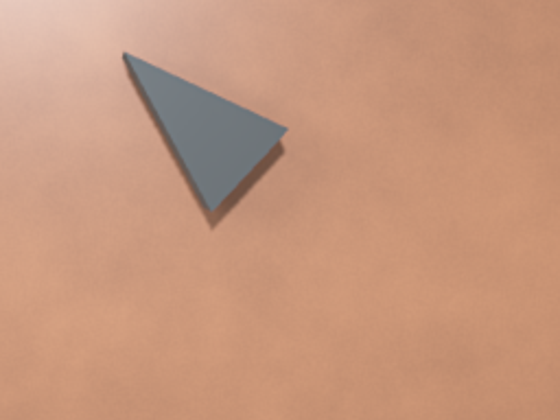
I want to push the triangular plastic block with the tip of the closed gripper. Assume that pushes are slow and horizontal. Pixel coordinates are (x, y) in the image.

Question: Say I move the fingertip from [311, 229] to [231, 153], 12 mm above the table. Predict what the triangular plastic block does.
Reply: It slides along with almost no turn.
